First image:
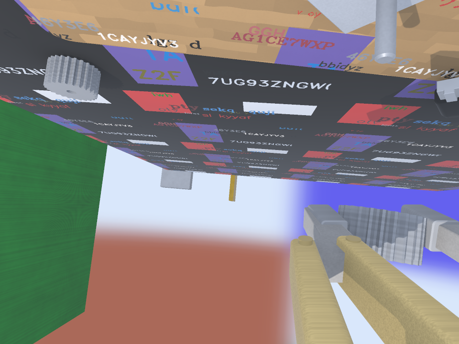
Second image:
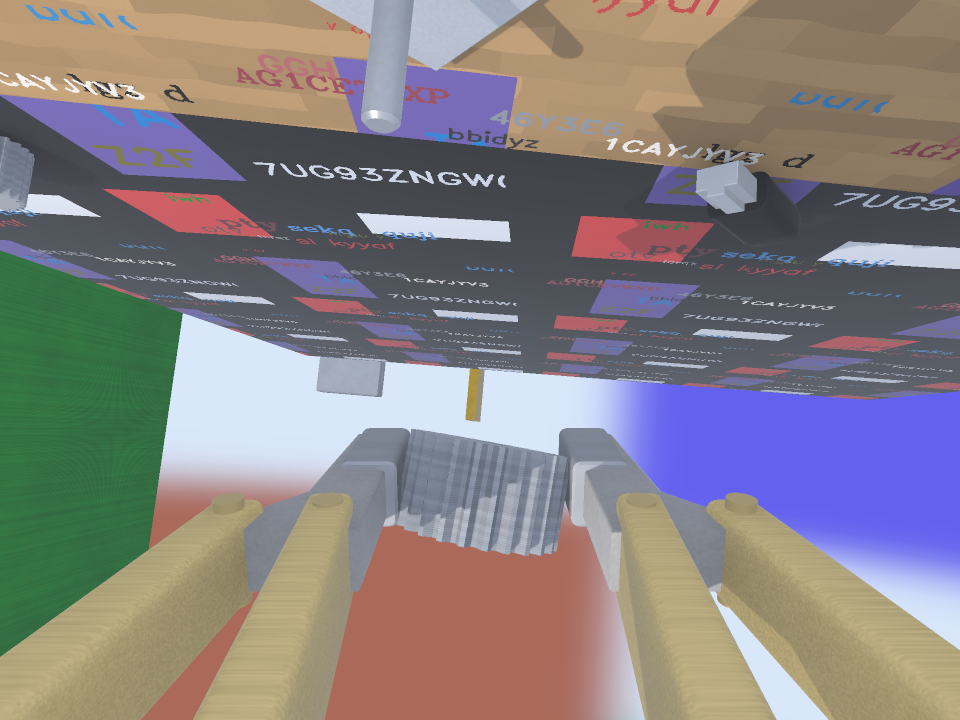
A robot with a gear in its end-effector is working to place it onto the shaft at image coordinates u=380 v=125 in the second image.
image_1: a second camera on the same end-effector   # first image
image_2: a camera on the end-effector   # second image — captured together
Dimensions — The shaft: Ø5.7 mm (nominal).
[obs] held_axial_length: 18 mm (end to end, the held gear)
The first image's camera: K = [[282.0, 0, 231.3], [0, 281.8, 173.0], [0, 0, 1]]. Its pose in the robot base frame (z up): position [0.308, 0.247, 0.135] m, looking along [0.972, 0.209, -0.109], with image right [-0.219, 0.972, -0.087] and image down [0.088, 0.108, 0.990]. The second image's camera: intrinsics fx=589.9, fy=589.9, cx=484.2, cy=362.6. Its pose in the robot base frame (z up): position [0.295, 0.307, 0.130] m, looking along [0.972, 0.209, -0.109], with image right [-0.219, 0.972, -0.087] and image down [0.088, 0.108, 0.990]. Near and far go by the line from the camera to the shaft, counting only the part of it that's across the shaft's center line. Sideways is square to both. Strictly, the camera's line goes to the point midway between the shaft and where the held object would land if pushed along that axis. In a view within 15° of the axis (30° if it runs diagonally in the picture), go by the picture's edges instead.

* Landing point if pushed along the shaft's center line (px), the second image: (509, 229)
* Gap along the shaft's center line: 45.1 mm
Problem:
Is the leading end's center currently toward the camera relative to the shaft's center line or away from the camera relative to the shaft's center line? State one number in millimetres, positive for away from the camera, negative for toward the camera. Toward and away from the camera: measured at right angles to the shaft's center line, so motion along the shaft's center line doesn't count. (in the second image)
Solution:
37.8
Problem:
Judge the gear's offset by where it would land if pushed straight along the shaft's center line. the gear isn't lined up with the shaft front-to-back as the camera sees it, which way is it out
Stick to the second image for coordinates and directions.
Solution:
back, away from the camera
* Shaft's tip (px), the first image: (384, 60)
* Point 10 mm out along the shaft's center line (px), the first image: (383, 91)
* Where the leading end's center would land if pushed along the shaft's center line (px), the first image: (382, 109)
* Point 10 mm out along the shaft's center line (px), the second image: (372, 191)
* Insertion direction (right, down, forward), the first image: [0.09, -0.99, 0.11]
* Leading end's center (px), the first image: (379, 211)
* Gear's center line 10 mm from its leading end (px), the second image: (482, 492)
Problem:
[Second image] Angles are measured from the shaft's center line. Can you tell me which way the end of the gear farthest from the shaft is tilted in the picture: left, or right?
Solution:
Left
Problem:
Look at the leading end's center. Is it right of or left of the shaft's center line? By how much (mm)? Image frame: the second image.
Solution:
23.8 mm right
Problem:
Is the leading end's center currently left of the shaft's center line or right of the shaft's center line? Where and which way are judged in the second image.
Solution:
Right
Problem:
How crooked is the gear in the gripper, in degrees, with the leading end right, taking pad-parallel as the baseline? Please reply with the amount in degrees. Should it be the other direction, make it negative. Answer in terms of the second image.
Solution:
10
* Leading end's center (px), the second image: (491, 443)
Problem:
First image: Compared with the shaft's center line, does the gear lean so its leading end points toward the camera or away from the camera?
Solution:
Away
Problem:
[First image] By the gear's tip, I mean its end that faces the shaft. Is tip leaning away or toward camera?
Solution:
away
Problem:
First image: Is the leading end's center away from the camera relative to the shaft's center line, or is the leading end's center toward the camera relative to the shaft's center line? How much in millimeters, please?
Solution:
44.6 mm away
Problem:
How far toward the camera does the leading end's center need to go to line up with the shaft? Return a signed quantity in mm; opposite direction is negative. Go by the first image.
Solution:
44.6
